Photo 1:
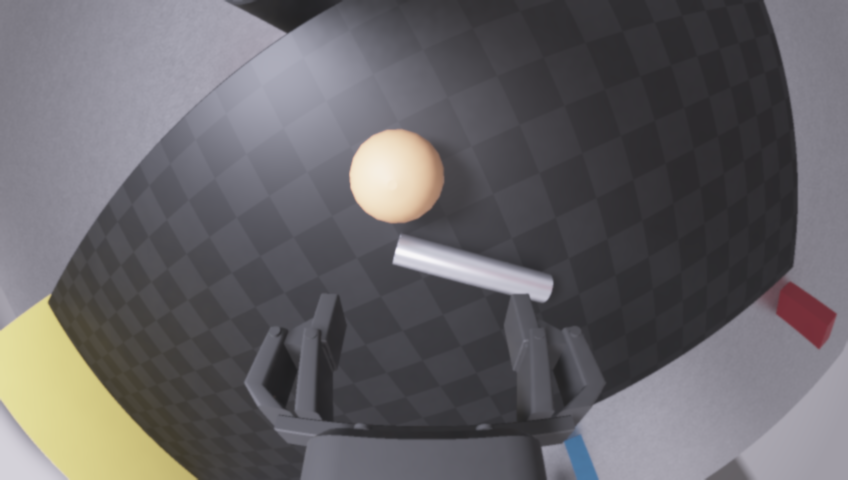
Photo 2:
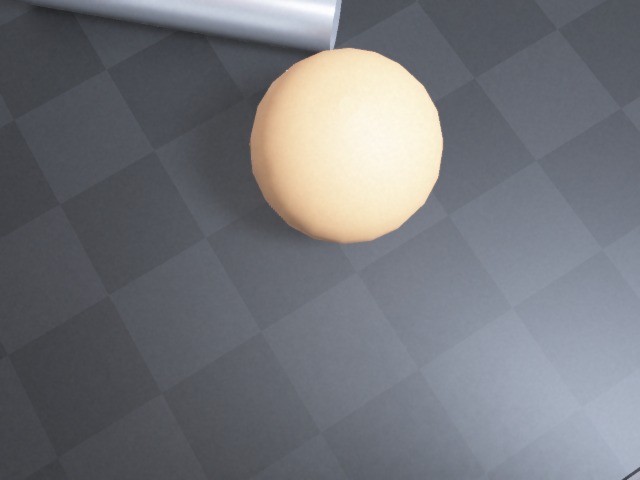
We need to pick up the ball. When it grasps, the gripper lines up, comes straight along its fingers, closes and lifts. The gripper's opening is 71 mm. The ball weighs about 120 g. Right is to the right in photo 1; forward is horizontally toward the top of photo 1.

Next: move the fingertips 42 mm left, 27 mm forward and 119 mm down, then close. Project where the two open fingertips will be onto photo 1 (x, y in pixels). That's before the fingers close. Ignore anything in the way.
(324, 191) and (417, 189)

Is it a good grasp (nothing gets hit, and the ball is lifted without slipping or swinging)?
No.

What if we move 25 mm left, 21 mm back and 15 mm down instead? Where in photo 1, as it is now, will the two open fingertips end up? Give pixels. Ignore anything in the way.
(309, 326) and (447, 329)

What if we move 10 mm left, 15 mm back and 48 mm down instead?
(348, 287) and (470, 288)

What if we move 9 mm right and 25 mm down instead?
(371, 284) and (513, 283)

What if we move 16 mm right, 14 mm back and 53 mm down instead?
(392, 283) and (511, 282)

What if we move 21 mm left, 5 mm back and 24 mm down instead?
(316, 292) and (455, 294)

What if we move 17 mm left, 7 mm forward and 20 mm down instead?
(318, 274) and (465, 275)

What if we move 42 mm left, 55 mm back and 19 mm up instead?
(273, 413) and (411, 426)

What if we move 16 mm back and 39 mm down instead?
(361, 297) and (489, 296)
